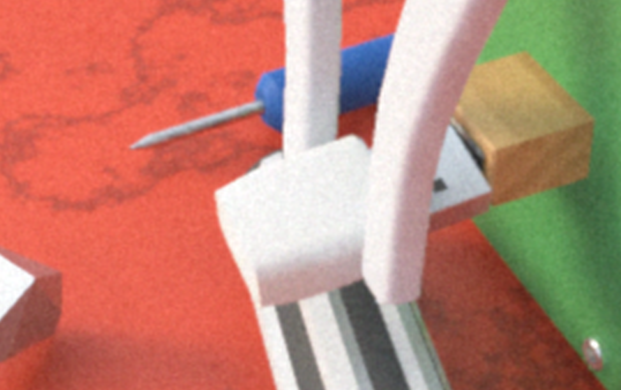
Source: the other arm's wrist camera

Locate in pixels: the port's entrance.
[459, 142]

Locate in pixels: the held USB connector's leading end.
[470, 165]

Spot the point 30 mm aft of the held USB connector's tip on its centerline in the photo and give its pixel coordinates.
[244, 247]

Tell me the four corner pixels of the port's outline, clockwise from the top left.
[437, 99], [484, 154], [482, 186], [436, 130]

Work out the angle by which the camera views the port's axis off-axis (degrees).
67°

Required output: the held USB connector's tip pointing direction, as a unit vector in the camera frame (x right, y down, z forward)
[0.92, -0.33, 0.19]

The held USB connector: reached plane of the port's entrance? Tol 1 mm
yes

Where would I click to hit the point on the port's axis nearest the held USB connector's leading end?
[453, 143]

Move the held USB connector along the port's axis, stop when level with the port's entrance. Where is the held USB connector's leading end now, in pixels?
[476, 163]

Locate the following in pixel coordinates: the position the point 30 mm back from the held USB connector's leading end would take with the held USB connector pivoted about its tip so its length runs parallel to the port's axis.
[244, 234]

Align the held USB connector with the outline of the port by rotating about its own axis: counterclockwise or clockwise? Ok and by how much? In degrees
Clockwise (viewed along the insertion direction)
counterclockwise, 13°

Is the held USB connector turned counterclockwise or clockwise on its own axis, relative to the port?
clockwise

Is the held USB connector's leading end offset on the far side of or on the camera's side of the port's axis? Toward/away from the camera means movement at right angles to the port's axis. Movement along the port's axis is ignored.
camera's side

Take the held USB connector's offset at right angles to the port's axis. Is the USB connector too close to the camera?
Yes.

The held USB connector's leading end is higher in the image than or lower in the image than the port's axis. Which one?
lower

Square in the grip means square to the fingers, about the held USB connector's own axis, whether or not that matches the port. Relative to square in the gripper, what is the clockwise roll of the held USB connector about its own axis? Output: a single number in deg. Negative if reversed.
+13

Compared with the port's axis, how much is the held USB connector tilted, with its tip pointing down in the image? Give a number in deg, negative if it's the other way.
-3

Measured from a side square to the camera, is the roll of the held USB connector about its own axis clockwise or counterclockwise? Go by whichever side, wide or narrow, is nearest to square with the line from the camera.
counterclockwise

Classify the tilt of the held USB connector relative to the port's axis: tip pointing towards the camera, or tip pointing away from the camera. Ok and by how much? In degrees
towards, 5°
